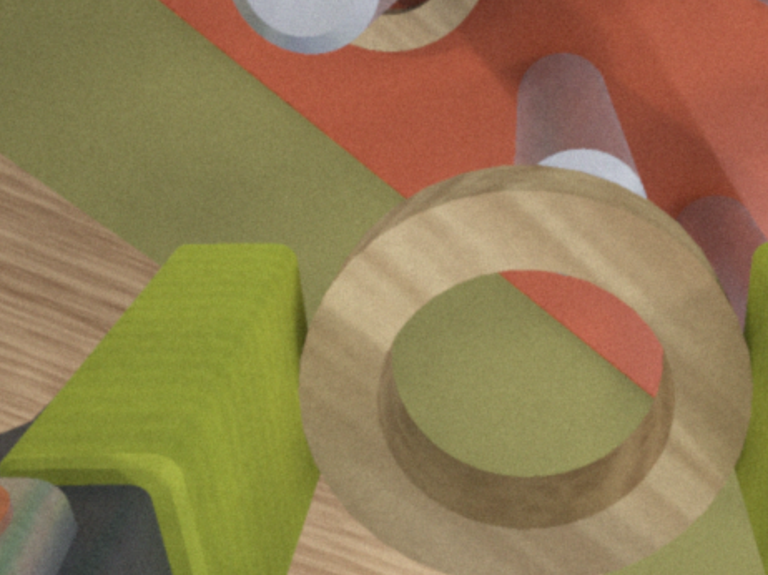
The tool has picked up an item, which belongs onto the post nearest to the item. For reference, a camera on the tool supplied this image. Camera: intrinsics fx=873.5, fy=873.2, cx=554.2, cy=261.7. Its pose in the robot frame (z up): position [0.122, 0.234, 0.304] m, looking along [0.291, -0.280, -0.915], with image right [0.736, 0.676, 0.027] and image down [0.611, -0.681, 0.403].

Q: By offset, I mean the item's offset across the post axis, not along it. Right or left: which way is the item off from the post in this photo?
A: It's off to the left.

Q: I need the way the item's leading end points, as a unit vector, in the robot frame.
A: [0.04, -0.02, -1.00]

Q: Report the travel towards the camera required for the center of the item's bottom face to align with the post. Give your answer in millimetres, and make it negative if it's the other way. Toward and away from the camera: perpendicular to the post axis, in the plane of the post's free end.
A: 1.2

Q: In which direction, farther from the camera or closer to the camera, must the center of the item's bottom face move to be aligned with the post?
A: Closer

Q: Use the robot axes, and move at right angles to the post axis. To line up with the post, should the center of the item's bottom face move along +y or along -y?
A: +y

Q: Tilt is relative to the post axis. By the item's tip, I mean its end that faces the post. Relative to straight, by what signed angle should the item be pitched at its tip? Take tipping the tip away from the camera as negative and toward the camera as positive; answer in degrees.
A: +2°

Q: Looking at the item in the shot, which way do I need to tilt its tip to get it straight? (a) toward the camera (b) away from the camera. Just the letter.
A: a

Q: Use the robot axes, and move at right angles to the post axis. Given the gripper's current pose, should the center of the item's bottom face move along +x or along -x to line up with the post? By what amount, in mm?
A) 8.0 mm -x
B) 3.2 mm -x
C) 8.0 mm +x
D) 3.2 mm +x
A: D

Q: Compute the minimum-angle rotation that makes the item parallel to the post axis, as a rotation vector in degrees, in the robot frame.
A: [1, 2, 0]
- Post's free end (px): [581, 221]
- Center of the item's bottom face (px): [527, 363]
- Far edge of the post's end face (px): [584, 267]
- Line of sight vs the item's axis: 28 degrees
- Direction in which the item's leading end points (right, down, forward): [-0.01, -0.37, 0.93]
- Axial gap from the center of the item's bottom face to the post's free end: 27.1 mm
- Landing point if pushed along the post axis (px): [528, 235]
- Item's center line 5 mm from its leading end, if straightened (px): [527, 397]
